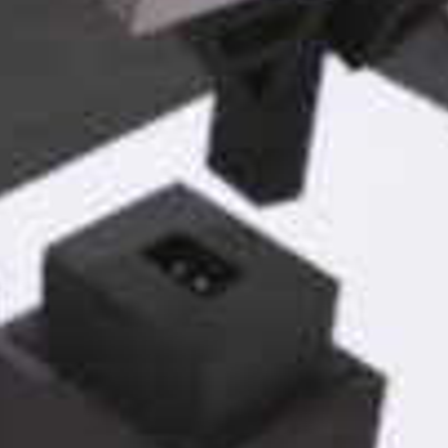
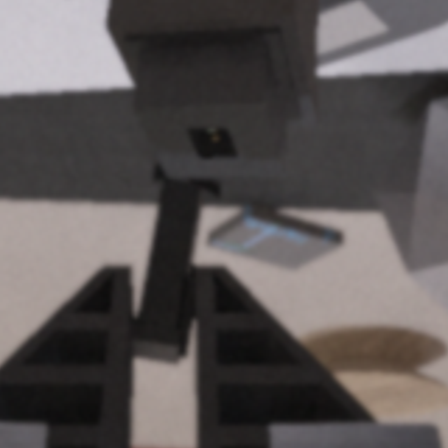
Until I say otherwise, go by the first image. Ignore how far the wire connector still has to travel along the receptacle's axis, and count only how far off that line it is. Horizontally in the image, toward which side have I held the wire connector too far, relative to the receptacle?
The right.
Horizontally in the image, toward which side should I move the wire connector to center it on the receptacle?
The left.
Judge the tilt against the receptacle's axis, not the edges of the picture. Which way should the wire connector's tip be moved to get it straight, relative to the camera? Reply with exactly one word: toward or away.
away
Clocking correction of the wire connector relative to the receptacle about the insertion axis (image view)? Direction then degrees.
CCW 12 deg
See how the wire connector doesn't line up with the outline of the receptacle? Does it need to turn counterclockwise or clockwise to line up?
counterclockwise
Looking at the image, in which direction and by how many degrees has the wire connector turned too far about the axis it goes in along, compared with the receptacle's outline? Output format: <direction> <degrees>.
clockwise 12
